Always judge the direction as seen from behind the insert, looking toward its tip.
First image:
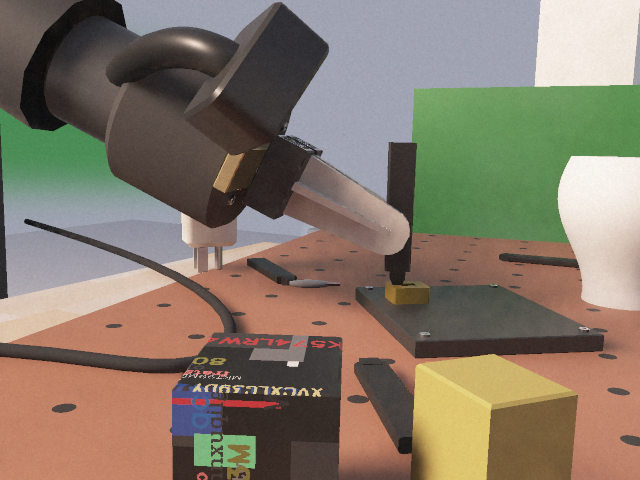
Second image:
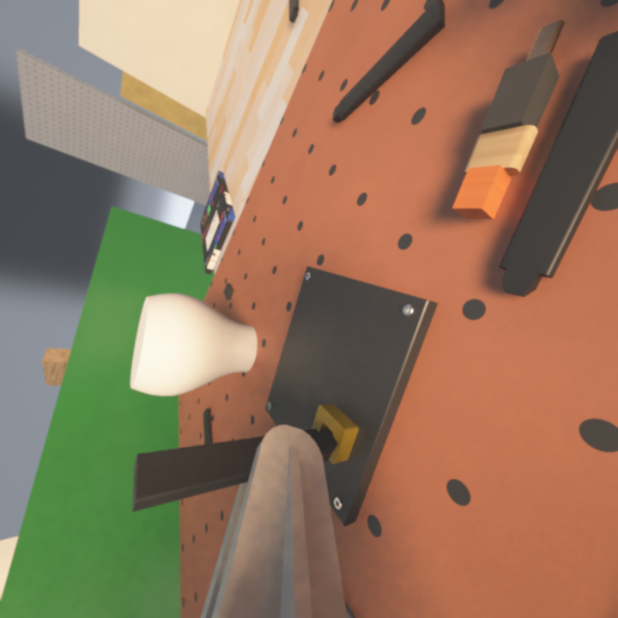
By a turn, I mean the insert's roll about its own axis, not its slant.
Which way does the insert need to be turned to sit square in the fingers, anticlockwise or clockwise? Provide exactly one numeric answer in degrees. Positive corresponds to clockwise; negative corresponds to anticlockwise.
9
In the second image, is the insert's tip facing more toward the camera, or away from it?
Away
